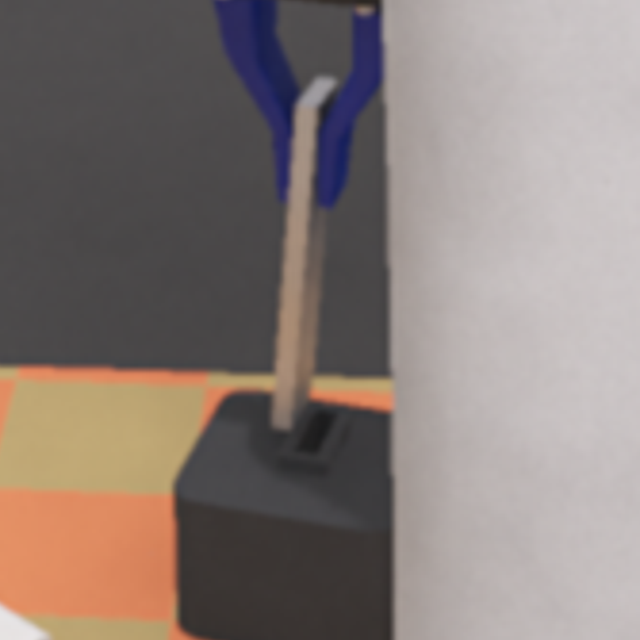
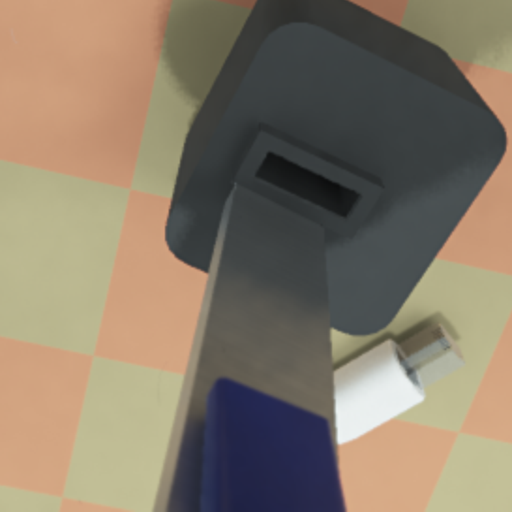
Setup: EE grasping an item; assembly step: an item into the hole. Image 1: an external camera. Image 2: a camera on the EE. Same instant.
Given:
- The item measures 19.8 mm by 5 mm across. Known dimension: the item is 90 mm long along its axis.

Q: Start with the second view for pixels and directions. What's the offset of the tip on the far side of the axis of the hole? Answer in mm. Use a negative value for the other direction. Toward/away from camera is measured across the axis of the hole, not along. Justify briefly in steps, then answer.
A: The second view: tip at [274, 214], hole at [307, 186]
The first view: tip at [291, 412], hole at [316, 430]
Let g be the gap along the axis, d the offset away from the second view's camera, and s the offset to the right in the second view
s ≈ -7.1 mm
In the second view it looks 4.8 mm out along the axis: 0.48 g + 0.88 d + 0.04 s = 4.8
In the first view it looks 4.7 mm out along the axis: 0.84 g - 0.16 d - 0.52 s = 4.7
Solving: g = 2.1 mm, d = 4.6 mm
Answer: 4.6
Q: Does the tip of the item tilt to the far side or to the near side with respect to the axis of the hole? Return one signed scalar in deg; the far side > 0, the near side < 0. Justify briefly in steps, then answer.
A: Tip at [274, 214]
50 mm back along its center line: [261, 379]
If it were straight, that would be at [281, 405]
The difference has a component of 26.6 px to the near side
At about 5.97 px/mm, that's 26.6 / 5.97 = 4.5 mm
Its rear end leans asin(4.5 / 50) = 5° that way, so its tip points to the far side
Answer: 5
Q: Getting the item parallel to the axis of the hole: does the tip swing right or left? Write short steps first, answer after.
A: Tip at [274, 214]
50 mm back along its center line: [261, 379]
If it were straight, that would be at [281, 405]
The difference has a component of 17.8 px left
At about 7.38 px/mm, that's 17.8 / 7.38 = 2.4 mm
Its rear end leans asin(2.4 / 50) = 3° that way, so its tip points right
Answer: left
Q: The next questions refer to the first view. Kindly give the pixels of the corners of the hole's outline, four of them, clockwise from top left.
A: [316, 407], [339, 411], [317, 454], [294, 450]
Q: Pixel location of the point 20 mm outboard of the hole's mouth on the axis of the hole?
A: [317, 364]
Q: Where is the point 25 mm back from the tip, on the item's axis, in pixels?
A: [298, 326]
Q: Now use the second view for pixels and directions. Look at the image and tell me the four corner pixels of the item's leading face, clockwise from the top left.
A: [236, 182], [323, 226], [312, 246], [225, 202]
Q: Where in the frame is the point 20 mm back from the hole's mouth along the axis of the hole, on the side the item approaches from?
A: [314, 241]
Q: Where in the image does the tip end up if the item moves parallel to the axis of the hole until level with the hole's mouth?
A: [274, 209]
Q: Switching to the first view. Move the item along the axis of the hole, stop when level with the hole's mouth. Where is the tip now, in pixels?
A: [291, 418]
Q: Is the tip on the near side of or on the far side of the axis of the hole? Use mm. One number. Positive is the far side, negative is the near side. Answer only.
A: 5.5
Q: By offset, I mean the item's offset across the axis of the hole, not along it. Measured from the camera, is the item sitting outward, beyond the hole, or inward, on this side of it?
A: Outward
